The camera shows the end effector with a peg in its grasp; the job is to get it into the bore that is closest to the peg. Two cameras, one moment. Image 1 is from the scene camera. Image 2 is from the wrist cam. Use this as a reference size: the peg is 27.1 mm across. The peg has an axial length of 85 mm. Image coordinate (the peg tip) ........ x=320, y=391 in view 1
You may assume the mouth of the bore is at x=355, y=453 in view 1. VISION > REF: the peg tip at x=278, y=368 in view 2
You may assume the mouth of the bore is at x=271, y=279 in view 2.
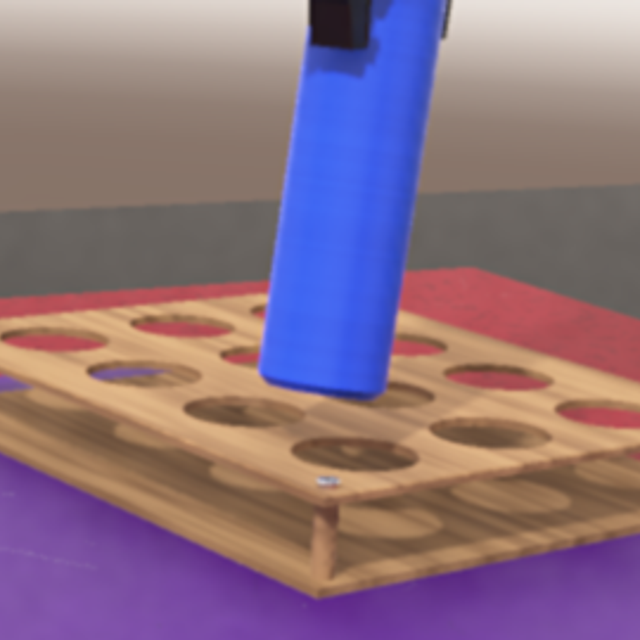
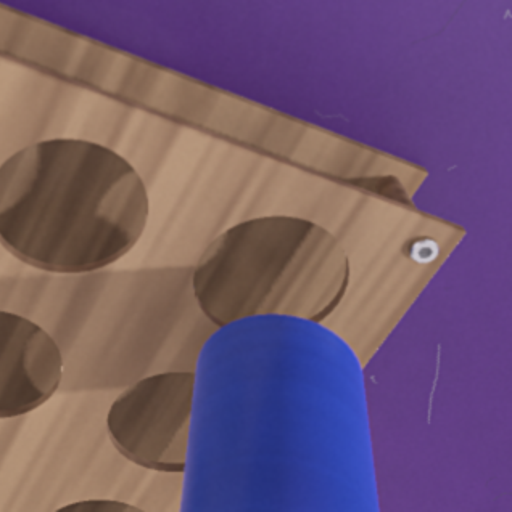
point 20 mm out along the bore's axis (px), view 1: x=361, y=360
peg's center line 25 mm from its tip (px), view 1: x=338, y=271
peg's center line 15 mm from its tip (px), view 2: x=278, y=441
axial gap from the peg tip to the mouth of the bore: 11.8 mm
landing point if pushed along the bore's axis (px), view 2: x=265, y=319
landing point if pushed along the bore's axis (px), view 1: x=317, y=446
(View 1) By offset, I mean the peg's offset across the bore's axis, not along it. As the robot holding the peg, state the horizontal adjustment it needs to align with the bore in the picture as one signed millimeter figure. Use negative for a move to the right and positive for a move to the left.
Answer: -8.1 mm
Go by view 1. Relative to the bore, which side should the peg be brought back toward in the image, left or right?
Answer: Right
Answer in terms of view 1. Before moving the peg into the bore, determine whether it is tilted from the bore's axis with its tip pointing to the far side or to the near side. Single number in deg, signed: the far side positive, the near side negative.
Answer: -9
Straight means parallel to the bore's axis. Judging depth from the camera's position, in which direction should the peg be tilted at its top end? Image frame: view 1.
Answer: Toward the camera's position
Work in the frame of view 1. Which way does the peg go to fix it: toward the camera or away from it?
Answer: Toward the camera, 4.3 mm.
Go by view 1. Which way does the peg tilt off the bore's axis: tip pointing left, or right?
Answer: left
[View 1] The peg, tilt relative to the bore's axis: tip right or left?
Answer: left
